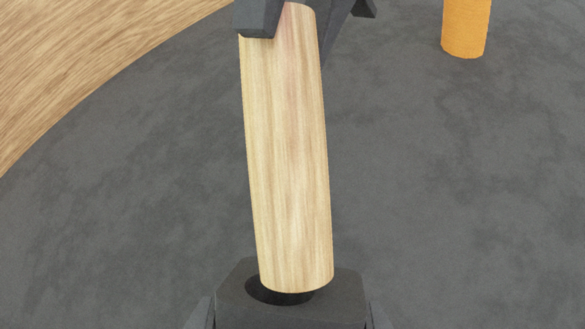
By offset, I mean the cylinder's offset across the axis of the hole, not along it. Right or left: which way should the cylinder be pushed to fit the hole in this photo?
It should be pushed to the left.

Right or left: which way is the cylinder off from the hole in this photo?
It's off to the right.

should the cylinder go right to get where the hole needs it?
no

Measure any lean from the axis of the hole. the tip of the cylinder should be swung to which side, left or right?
left

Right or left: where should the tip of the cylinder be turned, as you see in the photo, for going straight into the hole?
left

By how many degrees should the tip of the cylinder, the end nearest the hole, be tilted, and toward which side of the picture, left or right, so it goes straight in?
10° to the left

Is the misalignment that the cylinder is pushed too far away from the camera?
No

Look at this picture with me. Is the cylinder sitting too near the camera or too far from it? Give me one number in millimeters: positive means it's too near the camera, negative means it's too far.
+3.5 mm

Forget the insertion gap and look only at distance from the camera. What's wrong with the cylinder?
Too close to the camera.
